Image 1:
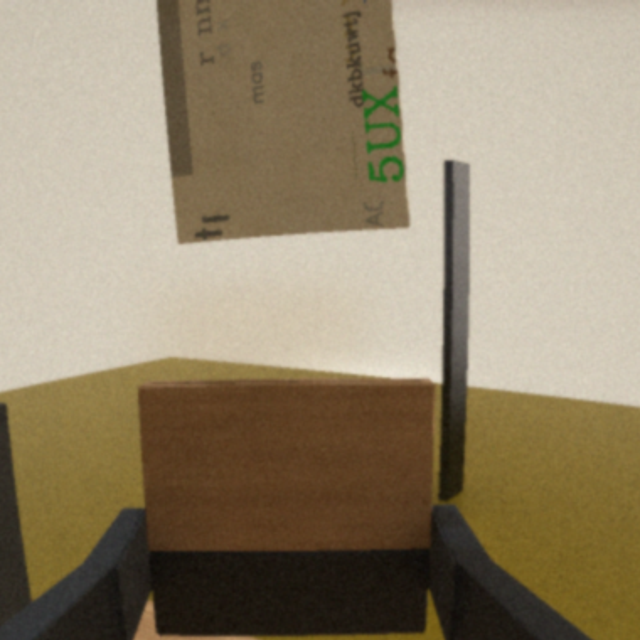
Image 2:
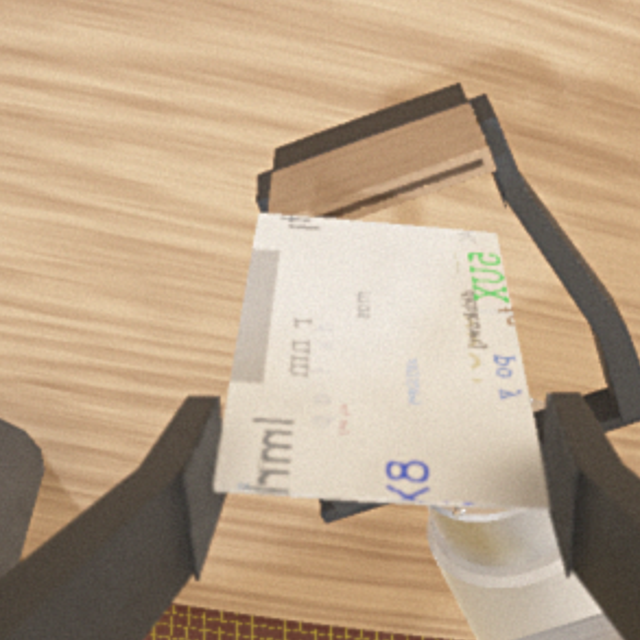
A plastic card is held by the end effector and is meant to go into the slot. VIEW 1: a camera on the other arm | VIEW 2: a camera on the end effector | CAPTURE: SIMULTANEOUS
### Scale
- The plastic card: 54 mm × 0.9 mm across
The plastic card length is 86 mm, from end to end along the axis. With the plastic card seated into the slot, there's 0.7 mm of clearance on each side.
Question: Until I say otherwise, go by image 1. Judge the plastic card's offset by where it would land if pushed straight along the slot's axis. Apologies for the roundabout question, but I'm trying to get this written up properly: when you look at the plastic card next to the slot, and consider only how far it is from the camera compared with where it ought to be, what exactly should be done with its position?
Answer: Move it closer to the camera

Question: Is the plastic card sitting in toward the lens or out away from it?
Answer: out

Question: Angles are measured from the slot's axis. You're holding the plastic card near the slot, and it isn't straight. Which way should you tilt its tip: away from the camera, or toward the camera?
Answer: toward

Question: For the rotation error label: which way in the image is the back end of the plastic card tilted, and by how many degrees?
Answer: Left, 4°

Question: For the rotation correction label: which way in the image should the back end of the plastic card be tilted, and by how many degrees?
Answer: Right, 4°
